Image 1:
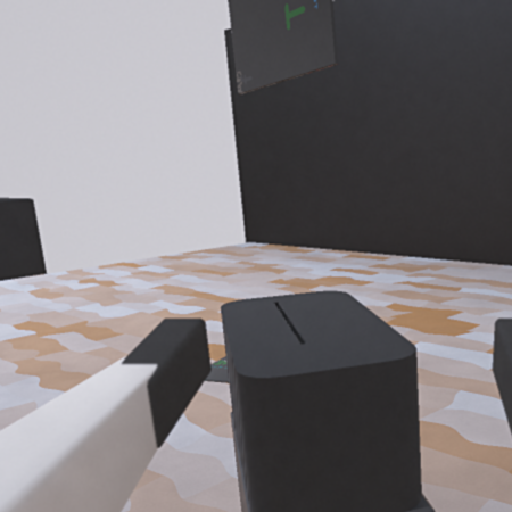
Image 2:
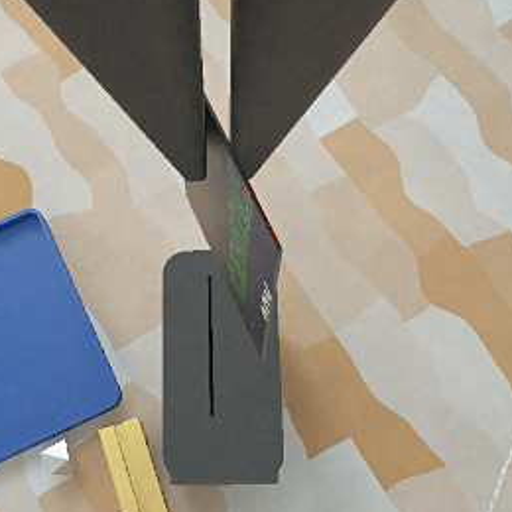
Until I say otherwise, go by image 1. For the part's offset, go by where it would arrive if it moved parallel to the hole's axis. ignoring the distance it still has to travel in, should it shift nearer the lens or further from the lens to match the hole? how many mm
nearer the lens, 8 mm
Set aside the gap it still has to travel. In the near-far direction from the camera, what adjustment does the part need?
Move it nearer the camera.
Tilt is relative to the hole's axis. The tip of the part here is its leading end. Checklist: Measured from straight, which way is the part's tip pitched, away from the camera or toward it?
The tip is pitched 2° toward the camera.
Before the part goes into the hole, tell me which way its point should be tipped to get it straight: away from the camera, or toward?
Away
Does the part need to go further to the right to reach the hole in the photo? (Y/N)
N
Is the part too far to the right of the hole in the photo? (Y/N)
Y
